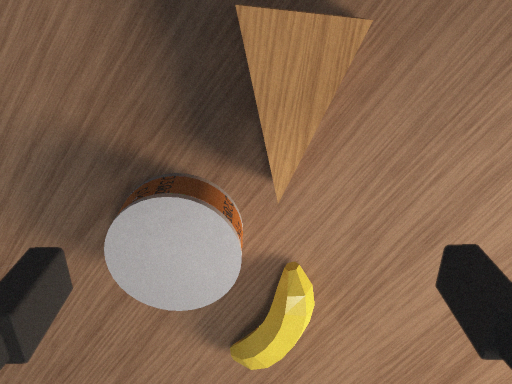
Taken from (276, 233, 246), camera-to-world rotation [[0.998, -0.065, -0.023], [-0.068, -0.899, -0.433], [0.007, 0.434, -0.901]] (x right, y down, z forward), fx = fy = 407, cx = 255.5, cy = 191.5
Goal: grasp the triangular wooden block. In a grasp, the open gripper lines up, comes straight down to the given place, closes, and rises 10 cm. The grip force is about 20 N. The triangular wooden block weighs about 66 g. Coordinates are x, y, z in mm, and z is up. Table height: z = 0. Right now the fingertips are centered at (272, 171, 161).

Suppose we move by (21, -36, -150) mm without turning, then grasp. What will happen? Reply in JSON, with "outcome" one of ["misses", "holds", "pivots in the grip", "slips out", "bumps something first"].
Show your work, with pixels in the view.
Open fingertips: (215, 168) and (366, 168)
Their height above the table: 11 mm
Way in: clear.
The fingers overlap it by 20 mm from their tips.
Width at the pads: 11 mm
Once gripped, the pads press on it about 20° from head-on.
Weight: about 66 g
Center of mass: (292, 79), 55 mm horizontally from the middle of where it's gripped
The pads can hold that.
Answer: {"outcome": "holds"}

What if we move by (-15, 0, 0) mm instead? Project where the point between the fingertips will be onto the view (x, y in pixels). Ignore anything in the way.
(196, 270)

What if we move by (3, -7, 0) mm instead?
(267, 289)
